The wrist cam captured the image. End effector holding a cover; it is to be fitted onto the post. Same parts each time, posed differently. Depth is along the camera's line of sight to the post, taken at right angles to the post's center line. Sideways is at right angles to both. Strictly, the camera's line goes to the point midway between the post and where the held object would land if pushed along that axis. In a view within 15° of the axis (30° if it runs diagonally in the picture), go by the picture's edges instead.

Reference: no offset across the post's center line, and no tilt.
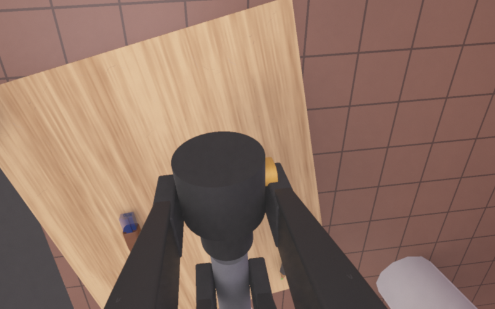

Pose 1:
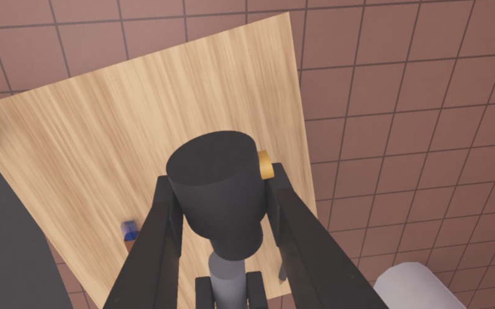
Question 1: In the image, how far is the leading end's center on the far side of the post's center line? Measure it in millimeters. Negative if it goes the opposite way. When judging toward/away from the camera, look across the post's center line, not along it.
-0.9
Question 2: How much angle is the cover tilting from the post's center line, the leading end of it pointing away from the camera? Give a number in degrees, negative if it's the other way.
-2.6
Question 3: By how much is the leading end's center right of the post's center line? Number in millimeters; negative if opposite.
5.7
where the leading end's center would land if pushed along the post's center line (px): (239,262)

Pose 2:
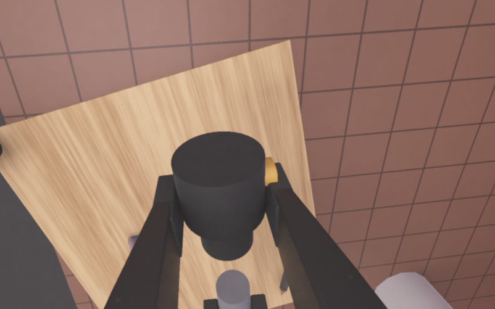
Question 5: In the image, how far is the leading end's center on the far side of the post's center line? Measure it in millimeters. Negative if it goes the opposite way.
0.1
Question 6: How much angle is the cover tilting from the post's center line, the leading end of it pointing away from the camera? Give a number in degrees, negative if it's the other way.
-0.1
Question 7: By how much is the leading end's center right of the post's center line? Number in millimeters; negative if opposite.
0.0
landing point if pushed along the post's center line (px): (232,285)

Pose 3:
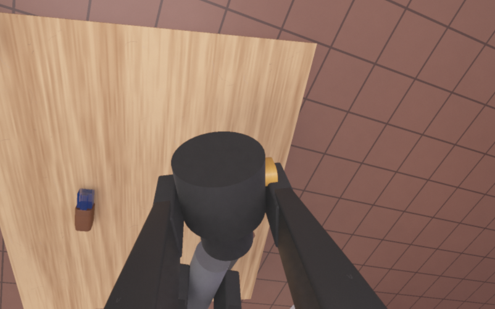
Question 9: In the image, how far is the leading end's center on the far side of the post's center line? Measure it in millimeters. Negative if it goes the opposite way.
-0.4
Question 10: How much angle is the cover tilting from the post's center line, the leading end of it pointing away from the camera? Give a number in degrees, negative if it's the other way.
9.1
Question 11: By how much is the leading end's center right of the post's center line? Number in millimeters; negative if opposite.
2.4
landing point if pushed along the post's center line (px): (217,257)

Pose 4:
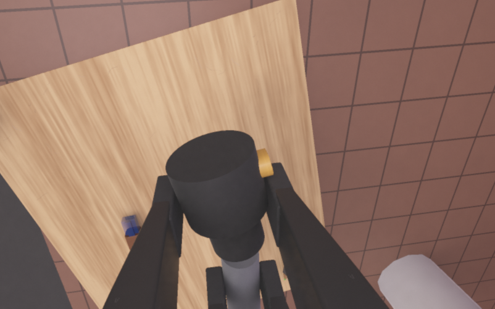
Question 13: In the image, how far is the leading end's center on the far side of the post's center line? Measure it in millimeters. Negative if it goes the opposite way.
0.0
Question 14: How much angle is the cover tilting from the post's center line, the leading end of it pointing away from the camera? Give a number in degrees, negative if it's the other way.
-4.5
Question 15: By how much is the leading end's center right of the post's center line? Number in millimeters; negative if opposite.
0.0
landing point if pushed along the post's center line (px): (239,250)

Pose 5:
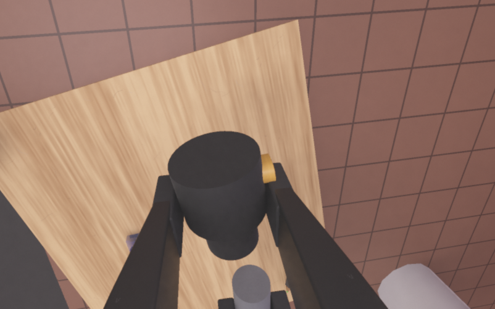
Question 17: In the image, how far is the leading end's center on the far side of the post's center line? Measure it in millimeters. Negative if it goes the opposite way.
7.0
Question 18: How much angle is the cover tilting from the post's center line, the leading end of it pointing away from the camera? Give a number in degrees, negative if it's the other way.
0.2
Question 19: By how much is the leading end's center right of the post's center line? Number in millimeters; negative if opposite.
-6.2
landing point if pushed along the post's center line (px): (235,267)

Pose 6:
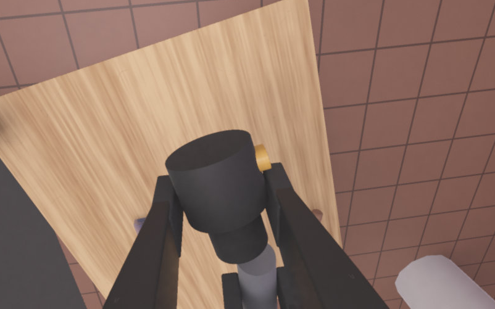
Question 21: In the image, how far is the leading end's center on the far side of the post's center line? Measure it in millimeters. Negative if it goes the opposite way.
-0.4
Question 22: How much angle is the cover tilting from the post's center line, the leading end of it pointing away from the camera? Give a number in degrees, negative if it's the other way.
-12.9
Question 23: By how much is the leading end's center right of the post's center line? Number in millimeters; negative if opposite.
-5.2
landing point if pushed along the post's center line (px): (243,257)

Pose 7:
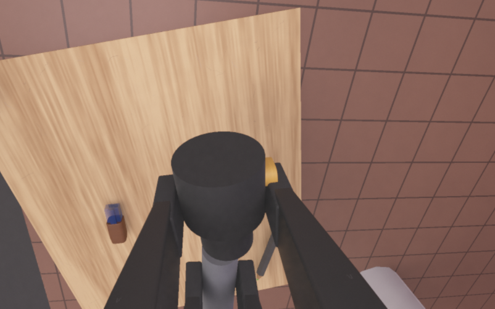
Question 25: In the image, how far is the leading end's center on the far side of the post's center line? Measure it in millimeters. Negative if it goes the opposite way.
-1.4
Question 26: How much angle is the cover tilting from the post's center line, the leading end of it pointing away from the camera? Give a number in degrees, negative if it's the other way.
-0.1
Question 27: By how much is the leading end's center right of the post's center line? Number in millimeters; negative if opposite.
2.6
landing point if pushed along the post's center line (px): (226,251)
